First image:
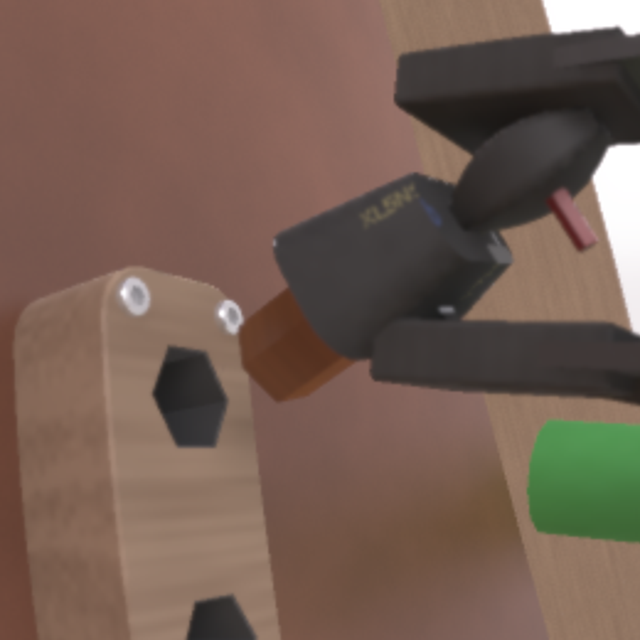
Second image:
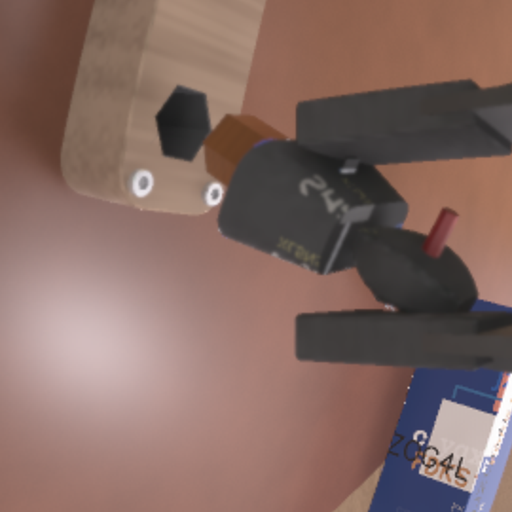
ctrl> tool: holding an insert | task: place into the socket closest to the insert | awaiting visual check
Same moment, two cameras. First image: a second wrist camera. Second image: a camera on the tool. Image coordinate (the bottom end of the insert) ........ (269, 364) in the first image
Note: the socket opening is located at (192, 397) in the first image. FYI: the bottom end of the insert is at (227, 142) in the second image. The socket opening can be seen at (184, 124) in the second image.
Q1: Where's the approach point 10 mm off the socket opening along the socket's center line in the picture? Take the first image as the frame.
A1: (241, 386)

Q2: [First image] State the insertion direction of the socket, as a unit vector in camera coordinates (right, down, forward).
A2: [-0.90, 0.22, 0.37]

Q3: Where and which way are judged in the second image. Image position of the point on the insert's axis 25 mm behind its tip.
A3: (318, 203)

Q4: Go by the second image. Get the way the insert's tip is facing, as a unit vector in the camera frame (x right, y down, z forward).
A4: [-0.75, -0.55, 0.37]

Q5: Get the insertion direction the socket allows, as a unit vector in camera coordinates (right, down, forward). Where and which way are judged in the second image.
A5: [-0.85, -0.23, 0.47]

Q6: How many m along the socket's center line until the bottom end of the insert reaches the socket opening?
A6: 0.0145 m

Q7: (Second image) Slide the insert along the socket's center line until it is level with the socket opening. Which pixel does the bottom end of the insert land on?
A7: (177, 135)

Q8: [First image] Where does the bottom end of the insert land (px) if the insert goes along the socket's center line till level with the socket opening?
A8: (196, 380)

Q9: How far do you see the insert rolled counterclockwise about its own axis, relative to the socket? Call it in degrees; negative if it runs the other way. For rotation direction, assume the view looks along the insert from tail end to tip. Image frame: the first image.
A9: 10

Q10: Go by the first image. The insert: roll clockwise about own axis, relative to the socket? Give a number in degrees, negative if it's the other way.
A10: -10

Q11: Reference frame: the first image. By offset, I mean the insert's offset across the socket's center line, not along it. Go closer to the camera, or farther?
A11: Closer.

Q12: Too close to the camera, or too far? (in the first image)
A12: Too far.

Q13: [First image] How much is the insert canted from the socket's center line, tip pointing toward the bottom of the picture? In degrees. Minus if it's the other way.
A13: 20

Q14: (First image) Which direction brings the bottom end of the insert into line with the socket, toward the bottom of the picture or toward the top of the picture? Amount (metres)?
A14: 0.0023 m down

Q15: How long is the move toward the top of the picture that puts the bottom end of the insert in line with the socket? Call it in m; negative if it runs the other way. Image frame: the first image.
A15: -0.0023

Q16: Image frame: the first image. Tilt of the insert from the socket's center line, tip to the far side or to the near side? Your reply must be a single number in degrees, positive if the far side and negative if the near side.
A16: -2
